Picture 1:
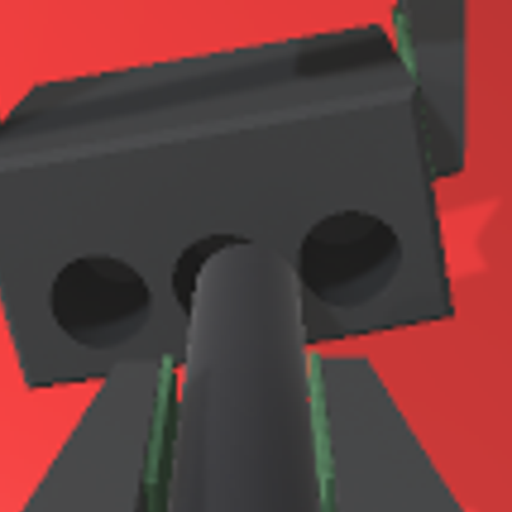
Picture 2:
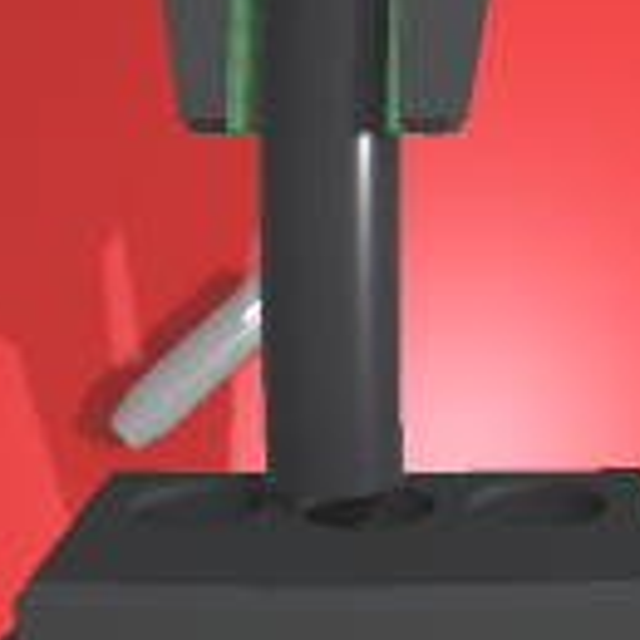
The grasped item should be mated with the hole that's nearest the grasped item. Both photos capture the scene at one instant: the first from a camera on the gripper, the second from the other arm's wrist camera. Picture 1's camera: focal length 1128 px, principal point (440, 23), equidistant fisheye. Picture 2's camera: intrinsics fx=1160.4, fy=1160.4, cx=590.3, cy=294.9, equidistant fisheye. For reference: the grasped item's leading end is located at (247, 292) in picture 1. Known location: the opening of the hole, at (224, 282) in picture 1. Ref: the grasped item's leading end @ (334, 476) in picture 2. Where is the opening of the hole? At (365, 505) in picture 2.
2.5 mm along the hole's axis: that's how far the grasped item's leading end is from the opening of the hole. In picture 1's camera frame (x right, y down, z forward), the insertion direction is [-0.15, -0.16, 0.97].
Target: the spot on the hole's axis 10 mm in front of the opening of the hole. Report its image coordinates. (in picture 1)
(221, 317)
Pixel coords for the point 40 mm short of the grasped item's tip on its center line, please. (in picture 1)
(244, 476)
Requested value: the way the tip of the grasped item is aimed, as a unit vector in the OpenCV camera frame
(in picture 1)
[-0.15, -0.16, 0.97]
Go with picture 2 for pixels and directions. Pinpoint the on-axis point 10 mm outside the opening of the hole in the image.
(363, 394)
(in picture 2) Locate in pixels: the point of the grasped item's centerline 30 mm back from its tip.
(330, 129)
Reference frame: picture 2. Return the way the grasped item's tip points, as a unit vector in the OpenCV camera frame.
[-0.02, 0.99, 0.16]
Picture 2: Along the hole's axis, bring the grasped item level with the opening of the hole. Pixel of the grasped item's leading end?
(335, 502)
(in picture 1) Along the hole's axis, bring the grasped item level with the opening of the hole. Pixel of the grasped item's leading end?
(247, 283)
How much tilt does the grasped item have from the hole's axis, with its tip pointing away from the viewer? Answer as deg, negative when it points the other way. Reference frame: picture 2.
0
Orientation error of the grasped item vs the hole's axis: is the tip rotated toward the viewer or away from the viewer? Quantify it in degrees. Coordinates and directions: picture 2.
0°
